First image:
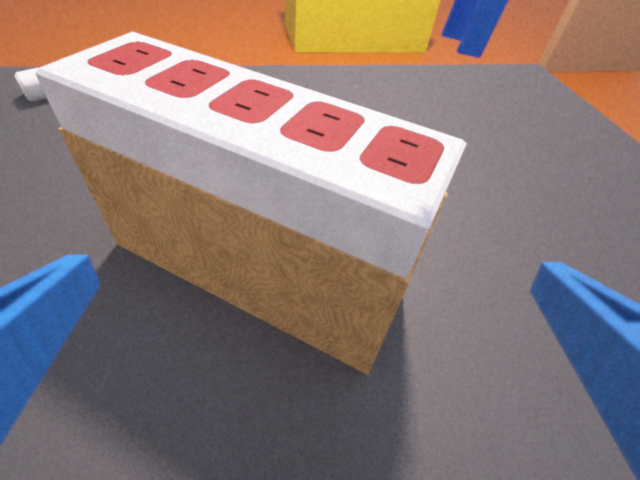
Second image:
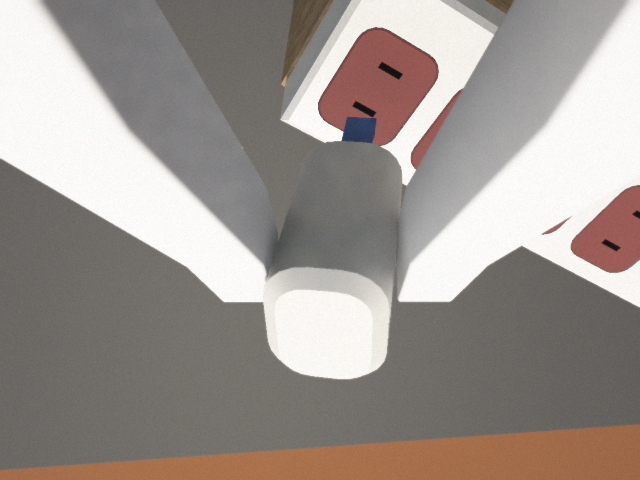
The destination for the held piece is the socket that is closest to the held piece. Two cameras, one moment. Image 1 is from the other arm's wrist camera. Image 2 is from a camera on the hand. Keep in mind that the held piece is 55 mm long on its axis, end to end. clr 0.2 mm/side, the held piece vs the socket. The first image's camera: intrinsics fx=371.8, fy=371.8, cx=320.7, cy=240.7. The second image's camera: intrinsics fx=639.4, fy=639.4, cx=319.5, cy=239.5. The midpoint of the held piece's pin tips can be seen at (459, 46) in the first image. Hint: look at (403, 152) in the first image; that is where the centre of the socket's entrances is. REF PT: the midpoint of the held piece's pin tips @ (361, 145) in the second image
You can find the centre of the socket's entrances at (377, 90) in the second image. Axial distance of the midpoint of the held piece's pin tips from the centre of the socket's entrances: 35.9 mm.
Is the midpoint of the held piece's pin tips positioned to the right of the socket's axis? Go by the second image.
No

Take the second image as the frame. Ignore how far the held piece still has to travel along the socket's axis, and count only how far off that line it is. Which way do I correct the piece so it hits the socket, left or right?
right

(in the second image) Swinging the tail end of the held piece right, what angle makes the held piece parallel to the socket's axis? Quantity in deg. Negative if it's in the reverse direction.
8

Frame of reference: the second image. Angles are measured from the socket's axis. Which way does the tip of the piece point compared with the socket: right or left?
Right

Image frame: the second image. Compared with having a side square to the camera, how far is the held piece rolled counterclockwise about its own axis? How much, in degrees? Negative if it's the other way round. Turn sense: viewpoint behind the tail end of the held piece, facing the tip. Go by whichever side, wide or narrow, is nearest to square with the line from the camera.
9

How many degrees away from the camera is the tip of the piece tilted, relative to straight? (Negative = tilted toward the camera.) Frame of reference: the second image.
-2°

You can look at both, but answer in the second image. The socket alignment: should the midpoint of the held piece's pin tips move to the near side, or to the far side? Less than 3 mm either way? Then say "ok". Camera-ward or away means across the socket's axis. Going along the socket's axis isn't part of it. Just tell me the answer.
Far side

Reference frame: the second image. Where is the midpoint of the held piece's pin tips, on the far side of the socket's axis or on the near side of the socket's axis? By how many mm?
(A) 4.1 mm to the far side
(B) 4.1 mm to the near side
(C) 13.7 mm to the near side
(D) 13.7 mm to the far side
B

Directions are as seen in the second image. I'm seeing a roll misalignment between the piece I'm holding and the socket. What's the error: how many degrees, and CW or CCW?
31° CCW

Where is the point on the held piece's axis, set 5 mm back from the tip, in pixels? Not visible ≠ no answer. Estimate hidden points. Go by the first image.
(468, 25)

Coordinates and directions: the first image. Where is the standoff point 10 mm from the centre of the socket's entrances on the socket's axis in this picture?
(410, 126)

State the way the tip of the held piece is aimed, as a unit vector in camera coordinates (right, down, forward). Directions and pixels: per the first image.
[-0.21, 0.69, 0.69]

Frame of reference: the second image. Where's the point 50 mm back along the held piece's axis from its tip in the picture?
(328, 312)

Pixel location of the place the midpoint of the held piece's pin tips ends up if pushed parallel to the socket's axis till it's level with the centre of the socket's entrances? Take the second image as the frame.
(356, 78)

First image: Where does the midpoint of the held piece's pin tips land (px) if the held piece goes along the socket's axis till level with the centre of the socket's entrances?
(421, 158)

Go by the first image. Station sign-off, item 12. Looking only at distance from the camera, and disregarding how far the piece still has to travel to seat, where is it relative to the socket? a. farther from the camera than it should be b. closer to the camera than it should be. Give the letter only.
b

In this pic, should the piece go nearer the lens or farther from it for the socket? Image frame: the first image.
Farther
